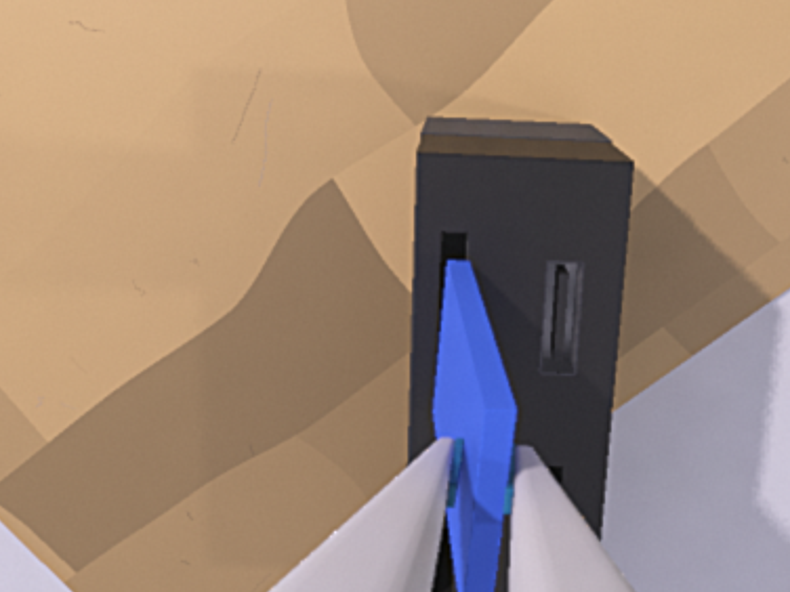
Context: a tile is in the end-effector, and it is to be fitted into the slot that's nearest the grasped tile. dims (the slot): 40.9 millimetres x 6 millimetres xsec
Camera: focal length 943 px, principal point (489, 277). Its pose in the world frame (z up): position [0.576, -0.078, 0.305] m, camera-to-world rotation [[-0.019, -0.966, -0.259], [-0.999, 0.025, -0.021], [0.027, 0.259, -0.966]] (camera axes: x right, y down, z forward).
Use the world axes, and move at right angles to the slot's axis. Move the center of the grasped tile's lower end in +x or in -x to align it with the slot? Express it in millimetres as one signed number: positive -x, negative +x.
-5.5

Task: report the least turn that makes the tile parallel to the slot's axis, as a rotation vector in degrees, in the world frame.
[-5, 4, 0]

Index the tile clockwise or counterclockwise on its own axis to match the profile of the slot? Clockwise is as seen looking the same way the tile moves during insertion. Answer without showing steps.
Counterclockwise

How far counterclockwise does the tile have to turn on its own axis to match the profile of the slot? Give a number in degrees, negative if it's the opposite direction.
3

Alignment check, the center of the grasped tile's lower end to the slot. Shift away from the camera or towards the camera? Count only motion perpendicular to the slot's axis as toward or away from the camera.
Towards

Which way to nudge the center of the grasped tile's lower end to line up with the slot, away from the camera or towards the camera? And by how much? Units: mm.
5.5 mm towards

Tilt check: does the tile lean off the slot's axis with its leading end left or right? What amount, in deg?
6° left

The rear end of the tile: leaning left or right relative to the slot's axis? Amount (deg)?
6° right

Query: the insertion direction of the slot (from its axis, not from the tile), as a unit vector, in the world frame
[0.00, 0.00, -1.00]

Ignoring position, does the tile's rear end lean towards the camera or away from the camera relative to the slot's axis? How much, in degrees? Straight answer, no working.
4° away

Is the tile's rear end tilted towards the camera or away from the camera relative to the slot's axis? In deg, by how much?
4° away
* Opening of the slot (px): (451, 314)
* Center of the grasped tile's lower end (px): (450, 338)
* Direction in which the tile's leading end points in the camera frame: [-0.12, -0.33, 0.94]
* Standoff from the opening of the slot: 1.7 mm
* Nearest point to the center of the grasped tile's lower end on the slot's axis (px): (451, 316)
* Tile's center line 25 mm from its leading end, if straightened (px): (449, 375)
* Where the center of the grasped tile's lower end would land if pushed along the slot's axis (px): (450, 336)
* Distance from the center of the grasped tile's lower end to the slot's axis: 5.5 mm
